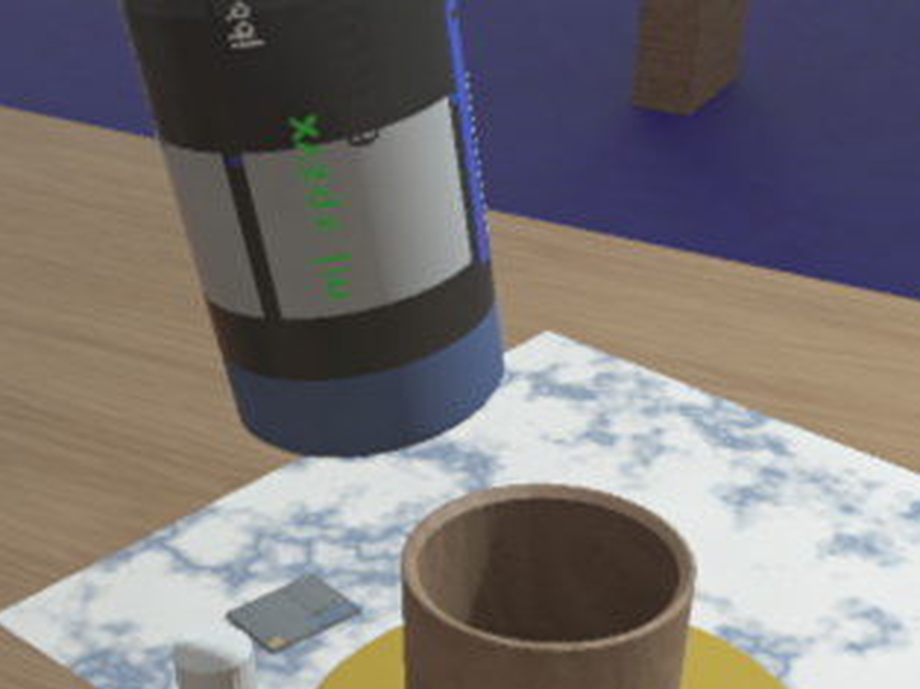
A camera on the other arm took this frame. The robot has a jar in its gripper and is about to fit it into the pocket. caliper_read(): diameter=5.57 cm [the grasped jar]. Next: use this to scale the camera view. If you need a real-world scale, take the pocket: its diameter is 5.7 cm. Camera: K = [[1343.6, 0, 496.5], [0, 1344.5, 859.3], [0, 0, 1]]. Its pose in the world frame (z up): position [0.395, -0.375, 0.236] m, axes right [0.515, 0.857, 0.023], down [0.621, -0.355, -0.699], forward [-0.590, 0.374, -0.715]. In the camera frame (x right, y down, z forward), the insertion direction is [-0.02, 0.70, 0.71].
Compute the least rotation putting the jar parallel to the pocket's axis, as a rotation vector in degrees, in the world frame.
[-8, 4, 0]
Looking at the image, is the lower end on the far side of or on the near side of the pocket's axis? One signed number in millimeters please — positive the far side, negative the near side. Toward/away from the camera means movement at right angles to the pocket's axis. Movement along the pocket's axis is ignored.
15
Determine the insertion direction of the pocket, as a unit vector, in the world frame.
[0.00, 0.00, -1.00]
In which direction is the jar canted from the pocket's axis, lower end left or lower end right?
Right
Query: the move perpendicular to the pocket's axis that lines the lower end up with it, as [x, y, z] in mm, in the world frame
[31.9, 24.6, 0.0]
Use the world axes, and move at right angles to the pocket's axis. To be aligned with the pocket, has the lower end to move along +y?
Yes
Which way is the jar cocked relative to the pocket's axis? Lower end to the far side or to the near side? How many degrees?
0°
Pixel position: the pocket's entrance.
(548,558)
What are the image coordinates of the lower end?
(372,392)
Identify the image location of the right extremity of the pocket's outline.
(680,560)
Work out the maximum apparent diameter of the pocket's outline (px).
264 px
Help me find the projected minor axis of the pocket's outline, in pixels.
148 px
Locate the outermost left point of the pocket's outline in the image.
(416,557)
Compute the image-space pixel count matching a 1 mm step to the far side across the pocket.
2.6
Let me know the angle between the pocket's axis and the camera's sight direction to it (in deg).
57°
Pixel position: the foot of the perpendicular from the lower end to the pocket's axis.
(556,431)
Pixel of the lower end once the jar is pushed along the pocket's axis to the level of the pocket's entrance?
(378,518)
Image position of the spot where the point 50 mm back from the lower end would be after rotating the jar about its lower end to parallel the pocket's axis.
(360,129)
